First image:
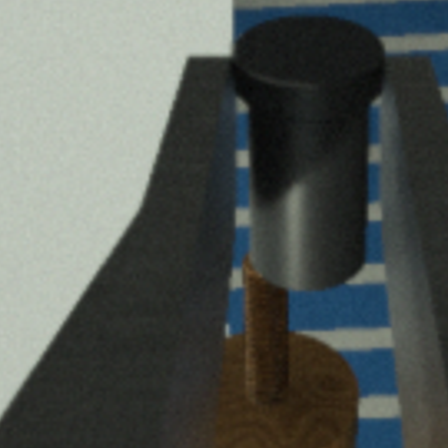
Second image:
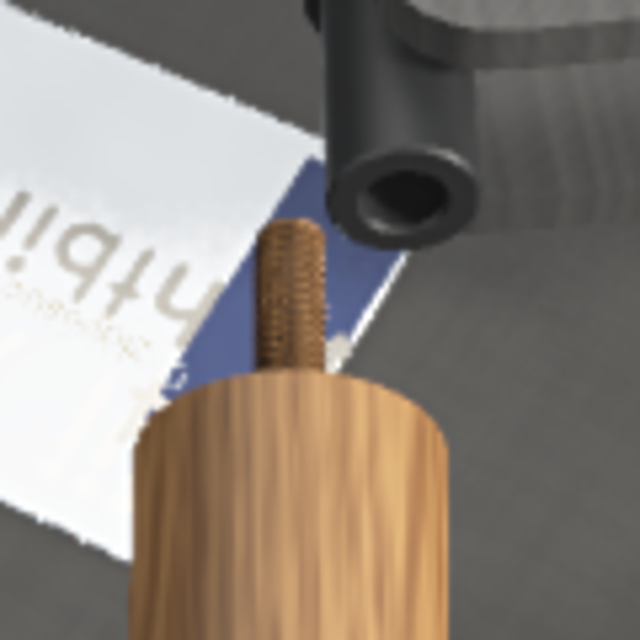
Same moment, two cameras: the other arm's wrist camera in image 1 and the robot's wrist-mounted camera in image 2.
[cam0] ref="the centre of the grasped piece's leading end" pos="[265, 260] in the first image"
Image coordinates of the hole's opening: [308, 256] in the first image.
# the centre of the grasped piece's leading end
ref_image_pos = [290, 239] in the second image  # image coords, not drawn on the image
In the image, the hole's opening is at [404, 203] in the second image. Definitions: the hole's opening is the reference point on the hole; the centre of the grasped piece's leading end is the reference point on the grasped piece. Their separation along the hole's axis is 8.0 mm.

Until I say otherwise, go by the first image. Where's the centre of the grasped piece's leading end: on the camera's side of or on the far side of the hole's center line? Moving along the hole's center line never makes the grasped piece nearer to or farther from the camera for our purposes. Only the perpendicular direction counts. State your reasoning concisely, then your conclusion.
The first image: tip at [265, 260], hole at [308, 256]
The second image: tip at [290, 239], hole at [404, 203]
Let g be the gap along the axis, d the offset away from the first image's camera, and s the offset to the right in the first image
s ≈ -5.2 mm
In the first image it looks 0.5 mm out along the axis: 0.8 g - 0.6 d - 0.01 s = 0.5
In the second image it looks -9.4 mm across the axis (right is positive): -0.99 d - 0.1 s = -9.4
Solving: g = 8.1 mm, d = 10.0 mm
=> Far side
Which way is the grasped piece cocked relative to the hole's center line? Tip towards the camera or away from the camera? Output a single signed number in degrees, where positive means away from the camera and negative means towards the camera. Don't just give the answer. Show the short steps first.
Tip at [265, 260]
20 mm back along its center line: [267, 382]
If it were straight, that would be at [267, 384]
The difference has a component of 2.1 px away from the camera
At about 5.32 px/mm, that's 2.1 / 5.32 = 0.4 mm
Its rear end leans asin(0.4 / 20) = 1° that way, so its tip points towards the camera
=> -1
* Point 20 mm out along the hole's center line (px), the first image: [308, 390]
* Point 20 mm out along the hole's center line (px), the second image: [413, 399]
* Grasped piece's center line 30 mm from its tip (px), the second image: [288, 557]
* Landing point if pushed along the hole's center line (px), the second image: [288, 162]
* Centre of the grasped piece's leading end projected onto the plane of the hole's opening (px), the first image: [264, 207]
